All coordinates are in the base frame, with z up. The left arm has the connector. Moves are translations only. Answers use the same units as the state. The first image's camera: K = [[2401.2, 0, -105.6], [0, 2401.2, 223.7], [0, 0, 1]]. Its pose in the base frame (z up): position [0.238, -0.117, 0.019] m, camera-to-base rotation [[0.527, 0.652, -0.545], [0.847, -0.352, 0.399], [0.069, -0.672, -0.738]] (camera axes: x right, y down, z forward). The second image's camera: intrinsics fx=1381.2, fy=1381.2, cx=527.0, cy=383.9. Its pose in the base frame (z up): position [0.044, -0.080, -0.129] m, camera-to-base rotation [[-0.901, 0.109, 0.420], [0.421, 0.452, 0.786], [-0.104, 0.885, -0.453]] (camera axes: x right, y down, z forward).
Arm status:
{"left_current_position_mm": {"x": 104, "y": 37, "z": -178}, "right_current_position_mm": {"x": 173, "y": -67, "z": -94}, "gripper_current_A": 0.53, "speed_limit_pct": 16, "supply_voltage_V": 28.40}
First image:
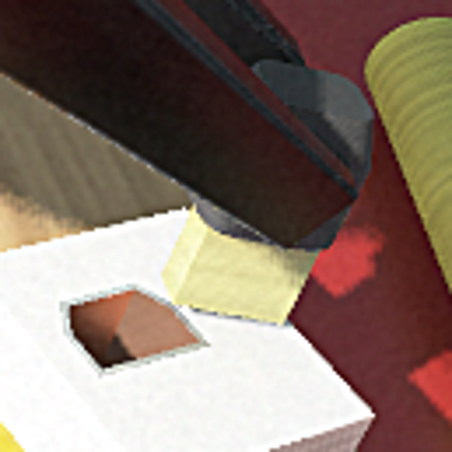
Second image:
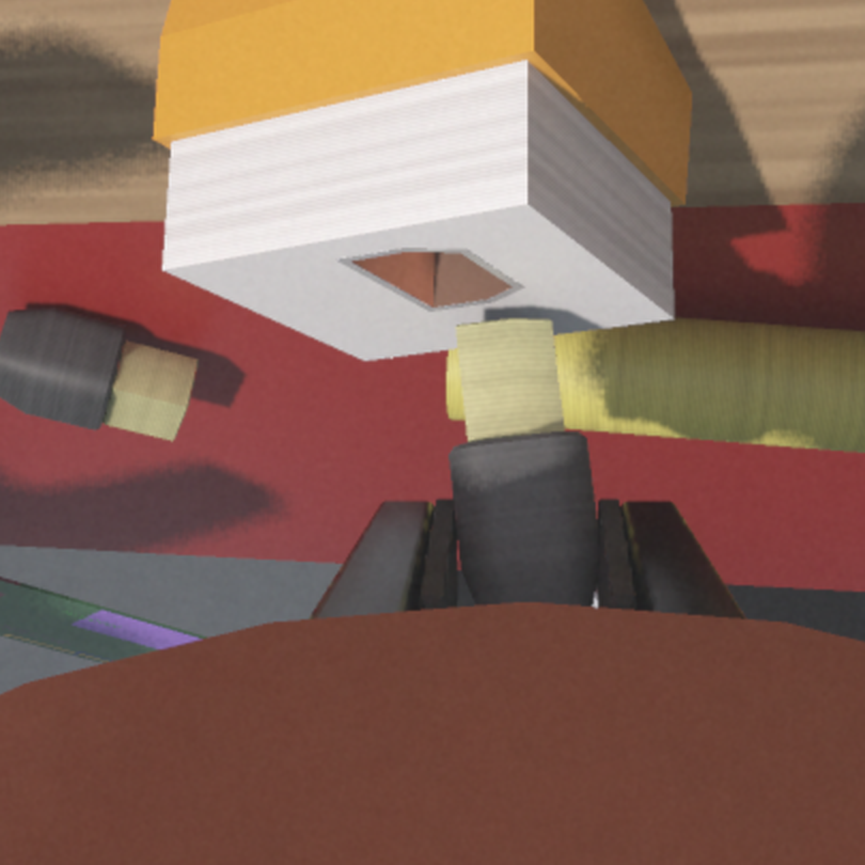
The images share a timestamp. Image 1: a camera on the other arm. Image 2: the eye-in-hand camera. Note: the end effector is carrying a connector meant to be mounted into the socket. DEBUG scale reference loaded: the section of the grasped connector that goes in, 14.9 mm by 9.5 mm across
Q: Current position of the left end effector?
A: {"x": 104, "y": 37, "z": -178}
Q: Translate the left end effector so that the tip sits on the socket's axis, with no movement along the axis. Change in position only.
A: {"x": 0, "y": -13, "z": 3}
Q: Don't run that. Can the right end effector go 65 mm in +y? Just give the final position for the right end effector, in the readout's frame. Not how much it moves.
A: {"x": 173, "y": -2, "z": -94}
